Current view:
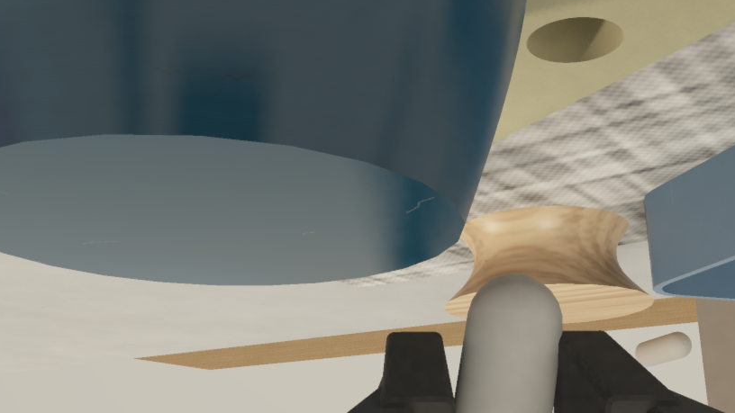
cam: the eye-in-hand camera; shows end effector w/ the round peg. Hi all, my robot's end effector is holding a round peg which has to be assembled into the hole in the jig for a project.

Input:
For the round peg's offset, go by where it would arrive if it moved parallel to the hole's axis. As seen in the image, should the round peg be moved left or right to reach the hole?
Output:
Right
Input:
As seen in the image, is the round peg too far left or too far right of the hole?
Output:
Too far left
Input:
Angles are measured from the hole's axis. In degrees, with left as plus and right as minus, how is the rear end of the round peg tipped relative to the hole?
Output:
+11°
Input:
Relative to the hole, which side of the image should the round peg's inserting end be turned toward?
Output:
Left
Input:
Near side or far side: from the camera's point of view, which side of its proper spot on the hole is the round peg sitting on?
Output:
Far side
